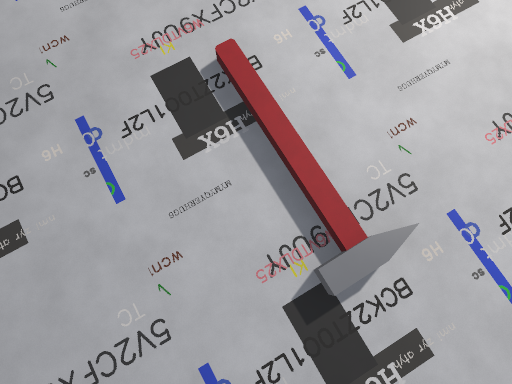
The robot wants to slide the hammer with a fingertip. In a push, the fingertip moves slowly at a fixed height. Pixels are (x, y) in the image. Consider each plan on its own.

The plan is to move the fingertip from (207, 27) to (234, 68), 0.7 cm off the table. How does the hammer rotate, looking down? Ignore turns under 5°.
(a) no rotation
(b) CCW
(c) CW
a

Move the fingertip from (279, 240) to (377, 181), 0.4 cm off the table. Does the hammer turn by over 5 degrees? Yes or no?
Yes

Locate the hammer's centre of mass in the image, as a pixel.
(349, 240)
